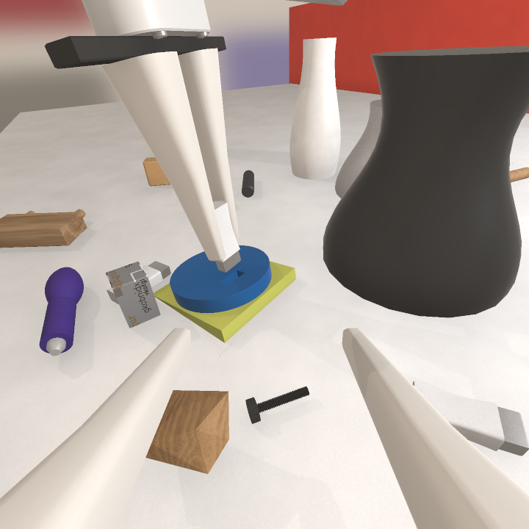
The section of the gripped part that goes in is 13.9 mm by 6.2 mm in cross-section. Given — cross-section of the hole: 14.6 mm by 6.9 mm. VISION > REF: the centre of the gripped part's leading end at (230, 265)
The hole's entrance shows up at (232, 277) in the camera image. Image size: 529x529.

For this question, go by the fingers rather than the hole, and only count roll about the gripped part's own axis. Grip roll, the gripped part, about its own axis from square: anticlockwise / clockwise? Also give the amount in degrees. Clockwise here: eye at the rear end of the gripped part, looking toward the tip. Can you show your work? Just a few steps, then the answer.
Across its tip, its midline runs from (222, 271) to (237, 259)
Square in the fingers, that would run from (225, 271) to (234, 259)
So it's rolled about 21° clockwise
Final answer: 21° clockwise
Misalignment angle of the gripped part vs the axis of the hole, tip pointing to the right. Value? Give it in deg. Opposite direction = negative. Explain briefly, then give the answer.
Tip at (230, 265)
20 mm back along its center line: (221, 236)
If it were straight, that would be at (222, 235)
The difference has a component of 1.5 px to the left
At about 1.77 px/mm, that's 1.5 / 1.77 = 0.8 mm
Its rear end leans asin(0.8 / 20) = 2° that way, so its tip points to the right
Final answer: 2
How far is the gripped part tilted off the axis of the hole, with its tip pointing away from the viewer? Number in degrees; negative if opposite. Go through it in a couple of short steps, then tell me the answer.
If it were straight, the gripped part would be seen about 61° from end-on
It's seen about 59° from end-on
Its rear end leans 61 - 59 = 2° toward the viewer, so its tip points away from the viewer
Final answer: 2
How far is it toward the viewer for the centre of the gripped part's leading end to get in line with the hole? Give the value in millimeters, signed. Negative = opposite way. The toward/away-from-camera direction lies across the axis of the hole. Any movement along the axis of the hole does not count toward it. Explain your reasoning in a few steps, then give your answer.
Tip at (230, 265), hole at (232, 277)
Gap along the axis ≈ 5.6 mm
Pushed straight in, it lands at (231, 273)
Its miss has a component of 4.3 px away from the viewer
Scale that way ≈ 0.85 px/mm
Offset = 4.3 / 0.85 = 5.1 mm
Final answer: 5.1
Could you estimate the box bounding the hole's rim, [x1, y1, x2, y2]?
[219, 270, 244, 285]
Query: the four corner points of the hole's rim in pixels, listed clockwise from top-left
(219, 282), (236, 270), (244, 272), (227, 285)
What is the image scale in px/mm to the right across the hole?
1.7
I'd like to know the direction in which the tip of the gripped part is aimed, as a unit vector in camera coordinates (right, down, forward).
[0.18, 0.82, 0.55]
